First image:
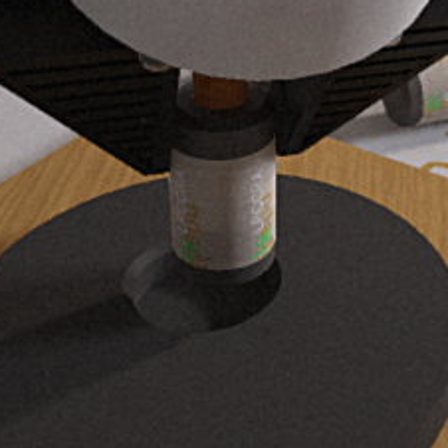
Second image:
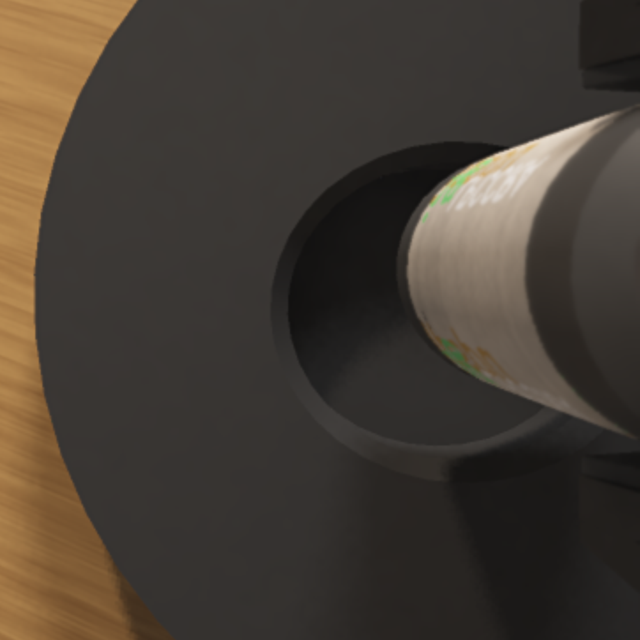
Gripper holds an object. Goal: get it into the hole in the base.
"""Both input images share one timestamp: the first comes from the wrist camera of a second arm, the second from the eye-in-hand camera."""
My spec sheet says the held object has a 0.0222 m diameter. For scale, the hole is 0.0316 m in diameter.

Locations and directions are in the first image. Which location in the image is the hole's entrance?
(203, 279)
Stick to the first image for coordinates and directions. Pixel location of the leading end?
(224, 261)
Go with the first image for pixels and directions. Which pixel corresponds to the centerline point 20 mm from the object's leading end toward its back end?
(222, 187)
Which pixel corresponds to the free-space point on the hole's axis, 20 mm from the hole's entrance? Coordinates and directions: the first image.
(199, 207)
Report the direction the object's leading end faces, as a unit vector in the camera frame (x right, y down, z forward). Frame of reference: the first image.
[-0.08, 0.88, 0.46]
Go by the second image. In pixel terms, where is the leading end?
(520, 270)
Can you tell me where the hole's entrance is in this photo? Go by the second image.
(452, 312)
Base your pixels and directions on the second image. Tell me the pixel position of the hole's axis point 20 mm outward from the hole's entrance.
(527, 326)
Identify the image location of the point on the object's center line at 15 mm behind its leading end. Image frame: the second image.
(593, 271)
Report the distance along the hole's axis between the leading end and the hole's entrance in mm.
7.1 mm
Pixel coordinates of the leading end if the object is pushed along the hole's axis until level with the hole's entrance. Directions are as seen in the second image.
(493, 269)
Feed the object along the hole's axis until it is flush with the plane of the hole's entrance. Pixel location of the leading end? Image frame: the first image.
(225, 286)
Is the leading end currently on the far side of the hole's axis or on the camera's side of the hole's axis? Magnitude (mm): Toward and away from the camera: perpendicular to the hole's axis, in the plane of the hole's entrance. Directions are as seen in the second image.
3.3 mm to the far side
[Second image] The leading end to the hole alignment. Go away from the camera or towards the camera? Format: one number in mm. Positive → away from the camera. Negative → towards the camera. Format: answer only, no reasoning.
-3.3
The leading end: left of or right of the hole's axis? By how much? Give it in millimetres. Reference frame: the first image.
5.0 mm right
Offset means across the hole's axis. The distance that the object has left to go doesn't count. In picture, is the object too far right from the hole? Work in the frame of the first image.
Yes
